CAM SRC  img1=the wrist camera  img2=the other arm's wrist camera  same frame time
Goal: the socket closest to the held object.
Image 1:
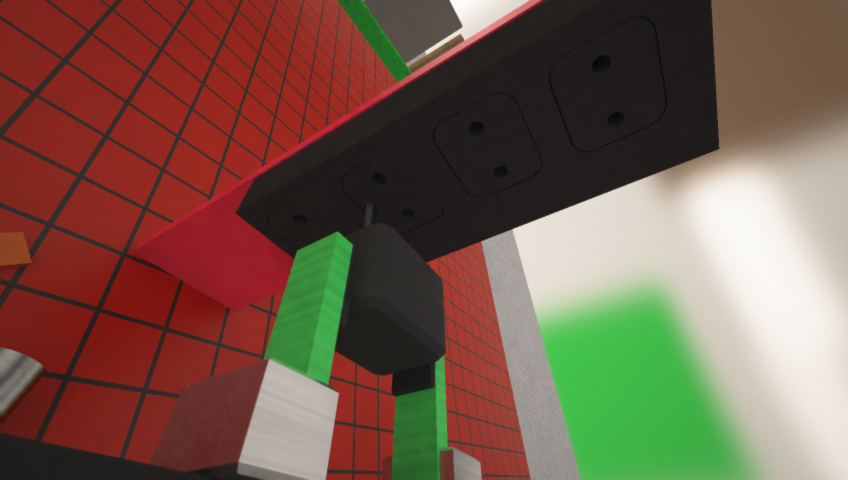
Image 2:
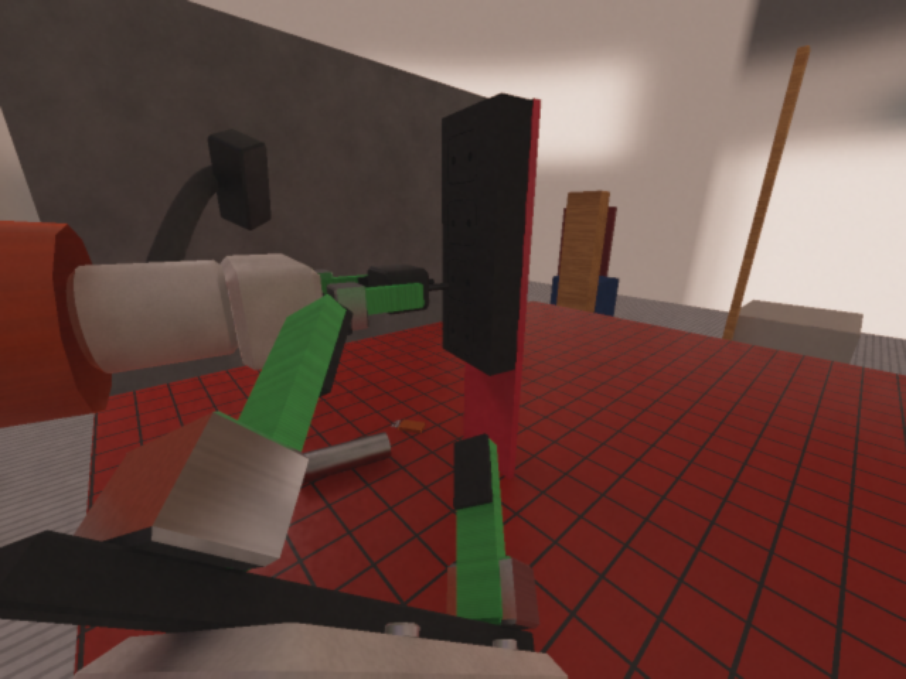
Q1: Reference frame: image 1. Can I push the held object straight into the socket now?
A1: Not yet. Shift the held object 1 mm right. Then slide it straight in.
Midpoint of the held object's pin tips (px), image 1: [388, 225]
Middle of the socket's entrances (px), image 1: [394, 197]
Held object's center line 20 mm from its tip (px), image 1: [383, 271]
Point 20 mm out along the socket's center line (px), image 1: [389, 235]
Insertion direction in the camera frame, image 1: [0.01, -0.71, 0.70]
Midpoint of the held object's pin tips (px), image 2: [440, 283]
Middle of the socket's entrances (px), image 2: [460, 281]
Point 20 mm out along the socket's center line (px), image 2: [434, 283]
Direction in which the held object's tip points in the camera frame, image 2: [0.83, -0.17, 0.52]
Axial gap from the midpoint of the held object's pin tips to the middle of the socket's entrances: 15 mm
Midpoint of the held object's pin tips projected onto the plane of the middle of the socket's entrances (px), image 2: [459, 281]
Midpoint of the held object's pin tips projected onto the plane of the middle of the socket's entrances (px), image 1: [391, 196]
